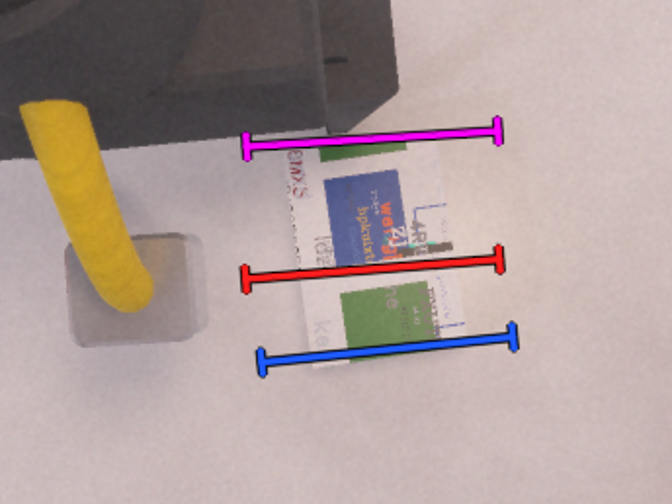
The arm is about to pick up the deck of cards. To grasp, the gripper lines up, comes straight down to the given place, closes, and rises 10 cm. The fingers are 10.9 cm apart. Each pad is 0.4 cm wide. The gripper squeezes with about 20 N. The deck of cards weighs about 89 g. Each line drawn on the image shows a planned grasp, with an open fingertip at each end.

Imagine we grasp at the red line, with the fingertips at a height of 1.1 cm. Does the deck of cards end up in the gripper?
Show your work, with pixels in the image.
Open fingertips: (245, 279) and (499, 259)
Way in: clear.
The fingers overlap it by 0.8 cm from their tips.
Width at the pads: 6.5 cm
Once gripped, the pads press on it head-on.
Weight: about 89 g
Center of mass: (374, 250), 0.8 cm horizontally from the middle of where it's gripped
The pads can hold that.
Answer: Yes.
